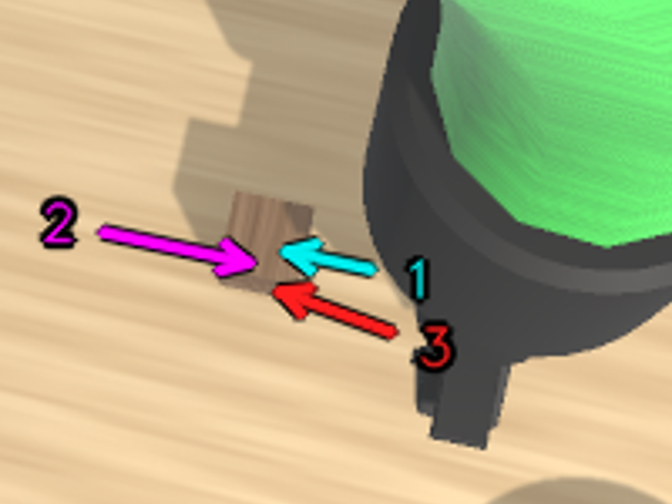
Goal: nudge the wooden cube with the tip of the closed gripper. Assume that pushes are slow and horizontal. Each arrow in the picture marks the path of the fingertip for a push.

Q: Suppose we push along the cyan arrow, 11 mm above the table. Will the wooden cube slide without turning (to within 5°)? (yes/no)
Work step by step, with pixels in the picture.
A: The push goes from [370, 269] to [287, 251].
In the picture, it goes mostly left.
The center of mass is at [266, 246].
The push's line passes through the center of mass.
Pushing left, through the center of mass, slides it with almost no turn.
Answer: yes
